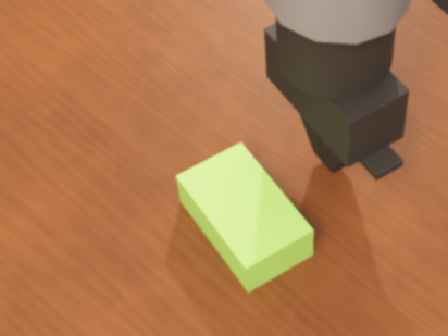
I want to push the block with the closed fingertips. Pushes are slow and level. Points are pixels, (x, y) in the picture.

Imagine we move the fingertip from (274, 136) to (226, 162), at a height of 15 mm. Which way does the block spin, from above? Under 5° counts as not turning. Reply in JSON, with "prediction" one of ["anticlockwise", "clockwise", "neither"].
{"prediction": "anticlockwise"}

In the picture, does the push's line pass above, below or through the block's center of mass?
Above it

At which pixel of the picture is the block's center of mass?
(244, 215)

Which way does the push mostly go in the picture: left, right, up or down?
left
